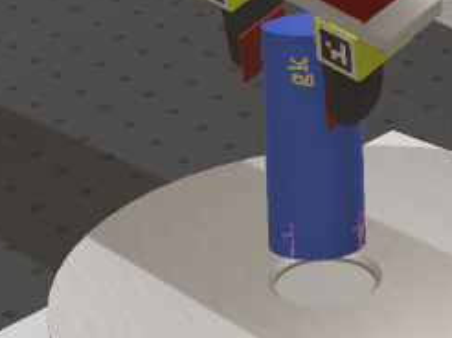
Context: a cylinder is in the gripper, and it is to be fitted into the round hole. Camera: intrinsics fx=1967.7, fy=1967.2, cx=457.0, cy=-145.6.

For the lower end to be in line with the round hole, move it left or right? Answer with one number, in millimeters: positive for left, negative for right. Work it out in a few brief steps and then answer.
Lower end at x=317, y=243, round hole at x=325, y=277
Gap along the axis ≈ 13.5 mm
Pushed straight in, it lands at x=318, y=280
Its miss has a component of 6.9 px left
Scale that way ≈ 3.08 px/mm
Offset = 6.9 / 3.08 = 2.2 mm
Answer: -2.2

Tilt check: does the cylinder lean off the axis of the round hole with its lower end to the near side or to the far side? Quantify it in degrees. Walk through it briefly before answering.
If it were straight, the cylinder would be seen about 61° from end-on
It's seen about 71° from end-on
Its rear end leans 71 - 61 = 10° to the far side, so its lower end points to the near side
Answer: 10 degrees to the near side

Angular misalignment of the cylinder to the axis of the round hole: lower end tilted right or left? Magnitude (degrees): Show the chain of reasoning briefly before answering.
Lower end at x=317, y=243
50 mm back along its center line: x=312, y=93
If it were straight, that would be at x=313, y=101
The difference has a component of 0.2 px left
At about 3.16 px/mm, that's 0.2 / 3.16 = 0.1 mm
Its rear end leans asin(0.1 / 50) = 0° that way
Answer: 0 degrees

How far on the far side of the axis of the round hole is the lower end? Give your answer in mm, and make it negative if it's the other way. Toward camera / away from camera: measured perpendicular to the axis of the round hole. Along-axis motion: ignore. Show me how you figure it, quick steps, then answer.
Lower end at x=317, y=243, round hole at x=325, y=277
Gap along the axis ≈ 13.5 mm
Pushed straight in, it lands at x=318, y=280
Its miss has a component of 3.3 px to the near side
Scale that way ≈ 1.55 px/mm
Offset = 3.3 / 1.55 = 2.1 mm
Answer: -2.1

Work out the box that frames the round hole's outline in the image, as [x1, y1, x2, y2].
[274, 252, 375, 303]

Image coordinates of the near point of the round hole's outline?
x=325, y=303

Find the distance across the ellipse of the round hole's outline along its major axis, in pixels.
102

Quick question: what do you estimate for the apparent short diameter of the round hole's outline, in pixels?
51

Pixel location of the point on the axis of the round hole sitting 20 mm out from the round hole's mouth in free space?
x=323, y=222

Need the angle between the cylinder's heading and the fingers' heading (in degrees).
27

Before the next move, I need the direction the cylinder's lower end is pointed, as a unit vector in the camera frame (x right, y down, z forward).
[0.02, 0.99, 0.15]

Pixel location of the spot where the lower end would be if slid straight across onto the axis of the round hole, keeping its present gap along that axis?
x=324, y=240
